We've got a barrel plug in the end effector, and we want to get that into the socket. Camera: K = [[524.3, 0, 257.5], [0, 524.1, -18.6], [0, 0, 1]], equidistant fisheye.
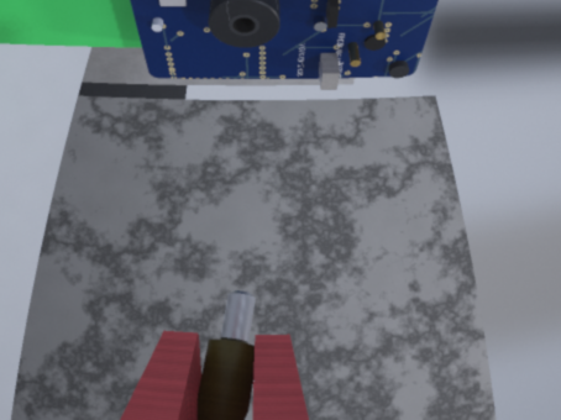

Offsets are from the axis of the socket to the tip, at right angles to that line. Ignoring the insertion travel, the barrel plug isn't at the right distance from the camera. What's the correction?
Bring it closer to the camera.
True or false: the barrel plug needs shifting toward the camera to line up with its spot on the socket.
True
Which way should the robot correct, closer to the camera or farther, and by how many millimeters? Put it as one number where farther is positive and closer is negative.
-3.7 mm
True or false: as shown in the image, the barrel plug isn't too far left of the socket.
True
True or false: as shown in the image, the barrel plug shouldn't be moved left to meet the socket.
False
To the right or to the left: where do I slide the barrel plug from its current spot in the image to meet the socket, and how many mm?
To the left, 1.3 mm
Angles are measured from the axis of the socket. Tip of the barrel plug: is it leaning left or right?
Right.
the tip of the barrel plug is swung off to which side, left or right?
right
